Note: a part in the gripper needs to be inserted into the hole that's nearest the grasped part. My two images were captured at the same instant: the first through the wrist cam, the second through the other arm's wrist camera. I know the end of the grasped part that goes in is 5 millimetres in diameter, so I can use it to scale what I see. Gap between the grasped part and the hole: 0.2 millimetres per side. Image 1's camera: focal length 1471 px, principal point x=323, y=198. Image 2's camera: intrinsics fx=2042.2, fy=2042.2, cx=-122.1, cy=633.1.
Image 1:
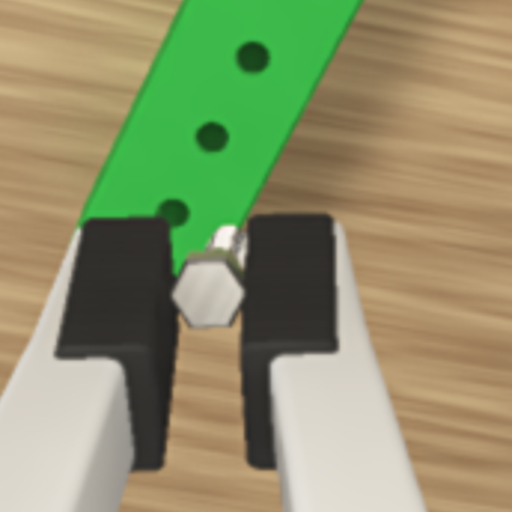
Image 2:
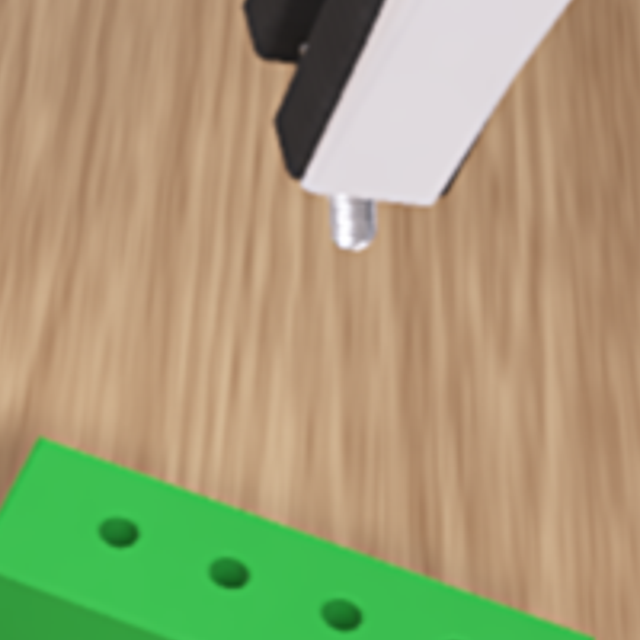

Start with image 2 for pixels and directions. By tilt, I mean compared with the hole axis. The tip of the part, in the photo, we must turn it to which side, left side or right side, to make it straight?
left
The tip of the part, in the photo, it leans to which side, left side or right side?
right
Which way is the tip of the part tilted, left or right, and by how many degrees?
Right, 14 degrees
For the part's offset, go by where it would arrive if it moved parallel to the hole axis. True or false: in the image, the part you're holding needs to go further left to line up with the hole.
True
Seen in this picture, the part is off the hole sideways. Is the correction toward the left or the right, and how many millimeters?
Toward the left, 2 mm
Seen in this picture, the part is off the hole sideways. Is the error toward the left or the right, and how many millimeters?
Toward the right, 2 mm
